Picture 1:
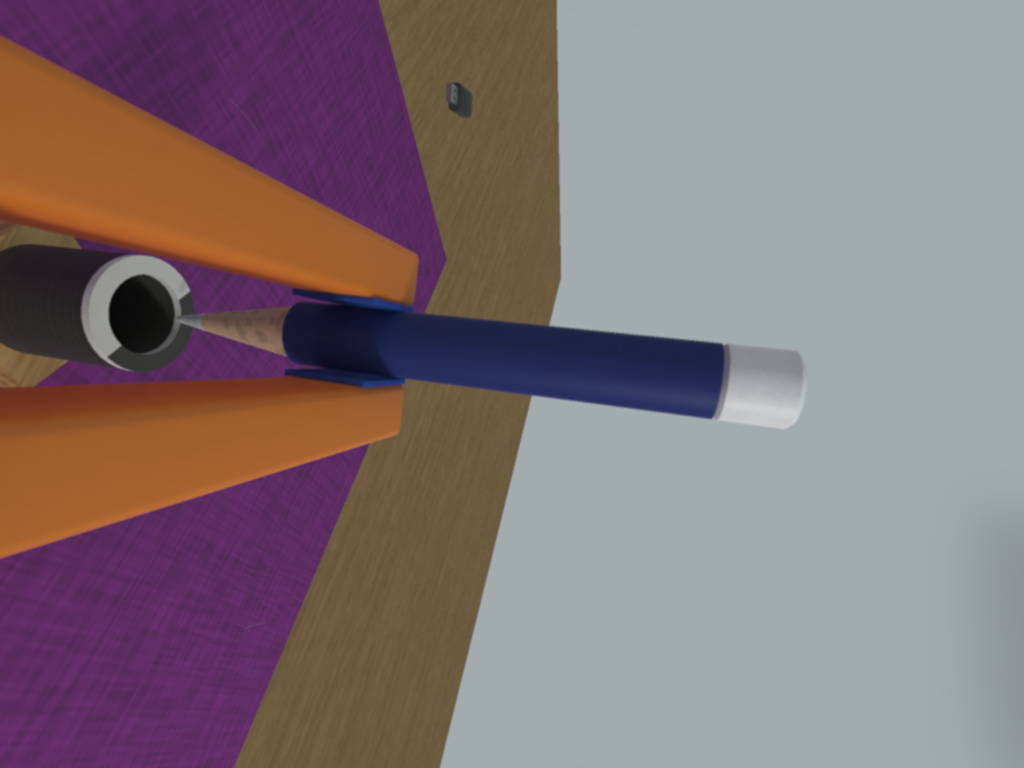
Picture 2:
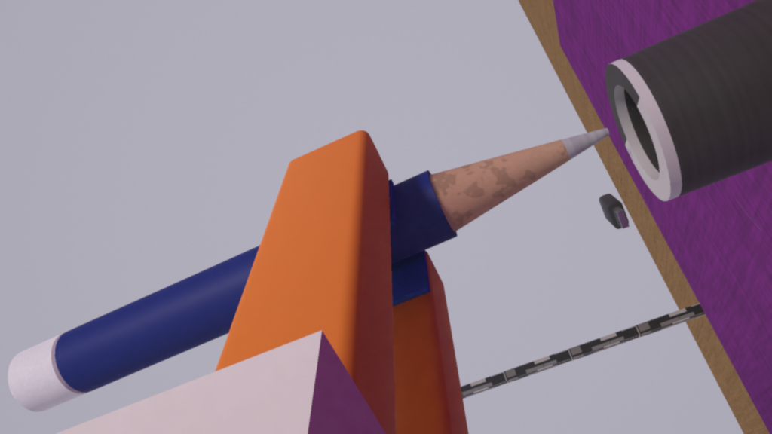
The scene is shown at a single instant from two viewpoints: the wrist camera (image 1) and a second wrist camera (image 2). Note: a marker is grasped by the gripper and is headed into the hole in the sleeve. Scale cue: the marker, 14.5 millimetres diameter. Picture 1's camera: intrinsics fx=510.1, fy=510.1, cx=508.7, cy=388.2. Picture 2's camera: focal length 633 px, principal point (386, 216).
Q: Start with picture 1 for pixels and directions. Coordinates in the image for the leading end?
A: (178, 318)
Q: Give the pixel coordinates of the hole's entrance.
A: (147, 314)
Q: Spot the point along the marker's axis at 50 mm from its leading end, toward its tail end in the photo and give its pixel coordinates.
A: (365, 340)
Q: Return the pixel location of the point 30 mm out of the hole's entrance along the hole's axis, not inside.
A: (258, 329)
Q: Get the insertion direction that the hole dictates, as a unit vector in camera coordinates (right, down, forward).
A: [-0.97, -0.14, 0.20]
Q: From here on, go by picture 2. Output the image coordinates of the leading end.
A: (608, 131)
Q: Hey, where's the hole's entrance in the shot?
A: (636, 133)
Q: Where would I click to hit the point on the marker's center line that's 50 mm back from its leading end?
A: (372, 233)
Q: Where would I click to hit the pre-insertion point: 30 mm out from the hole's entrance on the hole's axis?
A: (481, 195)
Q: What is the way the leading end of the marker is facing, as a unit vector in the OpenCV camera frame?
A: [0.90, -0.40, -0.18]
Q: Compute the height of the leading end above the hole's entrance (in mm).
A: 4 mm
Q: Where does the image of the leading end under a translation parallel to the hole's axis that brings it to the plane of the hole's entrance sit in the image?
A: (626, 123)
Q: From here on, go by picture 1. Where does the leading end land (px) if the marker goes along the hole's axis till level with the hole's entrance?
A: (166, 317)
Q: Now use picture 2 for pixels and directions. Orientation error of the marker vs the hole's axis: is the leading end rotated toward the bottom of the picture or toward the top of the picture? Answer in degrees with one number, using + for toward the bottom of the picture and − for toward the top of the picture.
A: -1
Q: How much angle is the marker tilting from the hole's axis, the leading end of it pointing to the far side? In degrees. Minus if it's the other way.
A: 0
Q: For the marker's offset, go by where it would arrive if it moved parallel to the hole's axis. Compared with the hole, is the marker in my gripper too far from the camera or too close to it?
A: It's too far from the camera.
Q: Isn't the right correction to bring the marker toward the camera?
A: Yes
